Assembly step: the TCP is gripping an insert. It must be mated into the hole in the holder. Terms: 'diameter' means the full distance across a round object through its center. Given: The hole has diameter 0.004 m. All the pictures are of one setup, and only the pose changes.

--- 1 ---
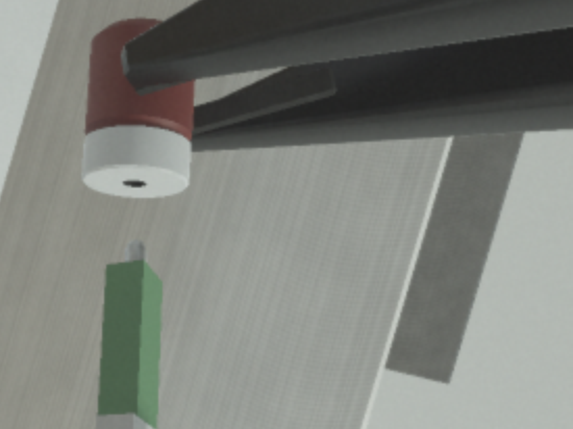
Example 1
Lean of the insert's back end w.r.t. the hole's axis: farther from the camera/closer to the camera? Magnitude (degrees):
closer, 14 deg

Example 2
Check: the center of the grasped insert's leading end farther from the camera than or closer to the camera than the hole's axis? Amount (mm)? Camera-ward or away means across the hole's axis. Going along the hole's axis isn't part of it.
farther, 1 mm

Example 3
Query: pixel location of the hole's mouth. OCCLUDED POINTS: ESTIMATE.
[134, 183]

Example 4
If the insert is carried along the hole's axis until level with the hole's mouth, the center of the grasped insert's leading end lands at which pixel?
[140, 186]

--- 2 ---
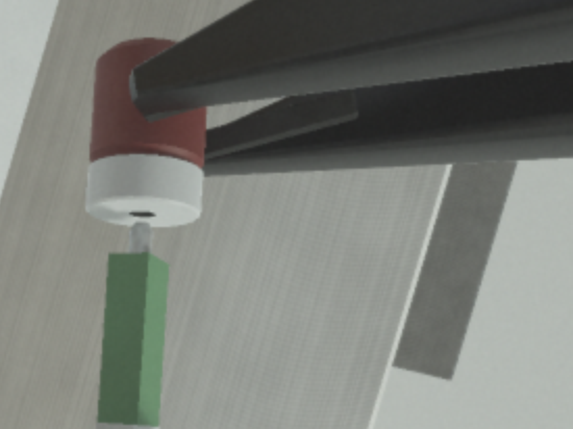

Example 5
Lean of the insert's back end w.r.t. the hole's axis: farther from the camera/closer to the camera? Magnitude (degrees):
0 deg

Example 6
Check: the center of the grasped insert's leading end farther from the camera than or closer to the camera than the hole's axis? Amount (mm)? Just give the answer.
0 mm

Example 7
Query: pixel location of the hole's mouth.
[142, 214]

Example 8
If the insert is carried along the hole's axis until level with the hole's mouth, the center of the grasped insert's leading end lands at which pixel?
[142, 214]

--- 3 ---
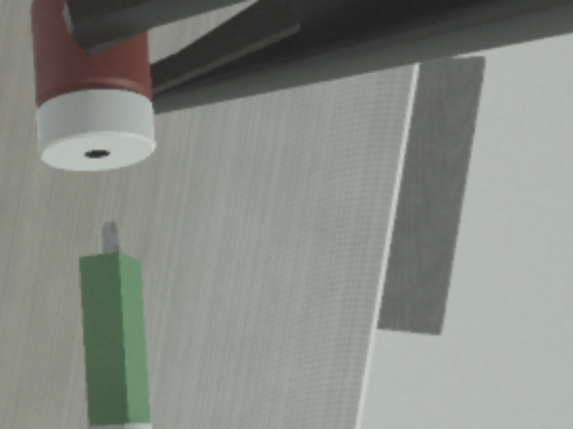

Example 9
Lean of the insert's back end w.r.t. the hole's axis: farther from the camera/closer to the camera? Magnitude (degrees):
0 deg

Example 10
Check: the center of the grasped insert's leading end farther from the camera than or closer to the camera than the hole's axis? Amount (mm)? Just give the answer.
farther, 2 mm

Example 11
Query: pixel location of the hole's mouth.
[97, 154]

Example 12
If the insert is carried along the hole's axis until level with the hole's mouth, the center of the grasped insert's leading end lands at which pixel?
[104, 158]

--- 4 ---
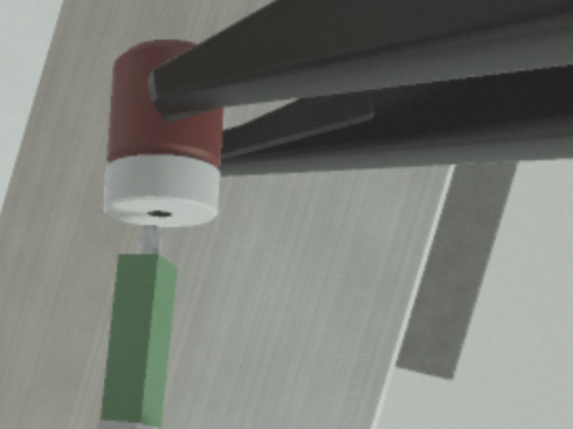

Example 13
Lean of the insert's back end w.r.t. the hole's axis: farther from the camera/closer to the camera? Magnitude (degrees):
closer, 3 deg

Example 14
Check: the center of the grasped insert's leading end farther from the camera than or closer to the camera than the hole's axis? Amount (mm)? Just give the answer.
farther, 1 mm

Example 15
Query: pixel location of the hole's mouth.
[159, 214]

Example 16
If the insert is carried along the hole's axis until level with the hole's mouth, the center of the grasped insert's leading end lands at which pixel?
[153, 214]
